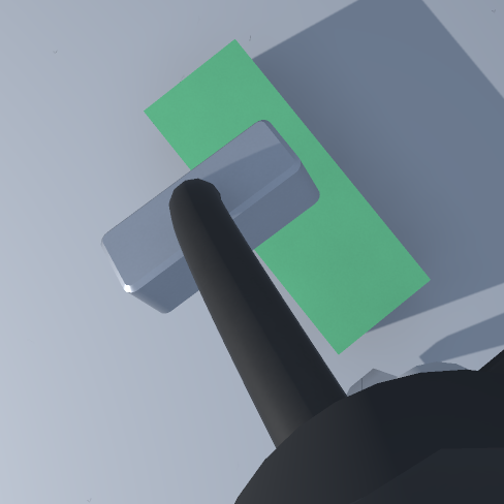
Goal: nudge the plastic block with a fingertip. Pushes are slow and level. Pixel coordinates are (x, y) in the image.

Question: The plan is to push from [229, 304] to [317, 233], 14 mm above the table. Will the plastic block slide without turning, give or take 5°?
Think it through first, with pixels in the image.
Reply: In the image, it goes mostly right.
The center of mass is at [288, 198].
The push's line passes below the center of mass.
Pushing right, below the center of mass, turns it counterclockwise.
Answer: No.
